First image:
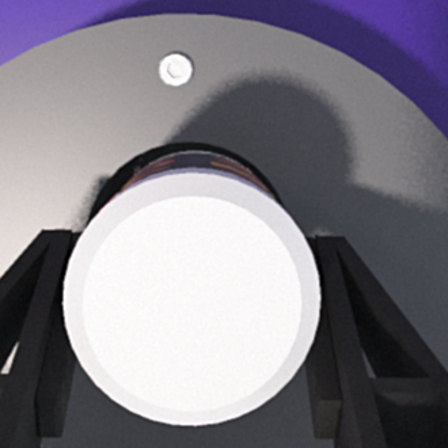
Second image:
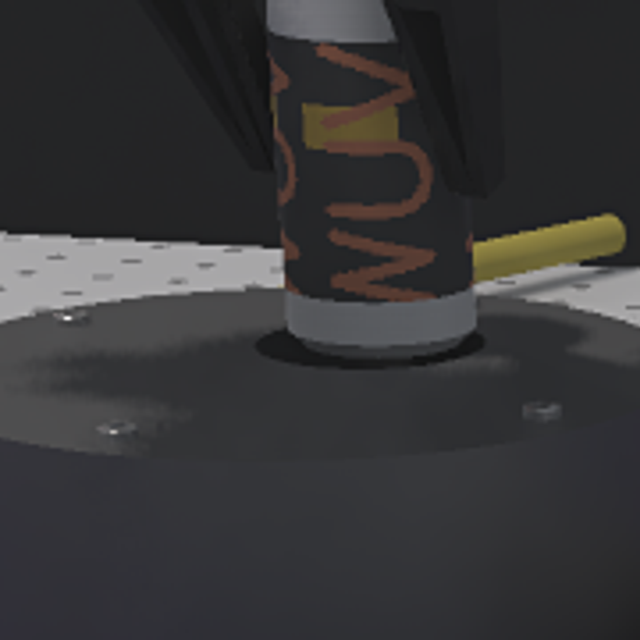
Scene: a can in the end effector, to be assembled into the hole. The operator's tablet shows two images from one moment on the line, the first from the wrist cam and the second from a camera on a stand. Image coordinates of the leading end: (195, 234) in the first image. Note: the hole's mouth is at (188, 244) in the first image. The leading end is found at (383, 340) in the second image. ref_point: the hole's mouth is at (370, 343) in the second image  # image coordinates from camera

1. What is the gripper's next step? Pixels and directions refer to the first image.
It's lined up and straight, so guide it straight in.
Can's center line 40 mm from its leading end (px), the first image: (193, 286)
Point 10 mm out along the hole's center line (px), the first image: (188, 255)
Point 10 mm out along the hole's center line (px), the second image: (366, 265)
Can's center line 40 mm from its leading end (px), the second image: (364, 22)
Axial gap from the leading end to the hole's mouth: 0.2 mm
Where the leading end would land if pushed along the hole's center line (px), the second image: (383, 342)
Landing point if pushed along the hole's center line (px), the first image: (195, 234)
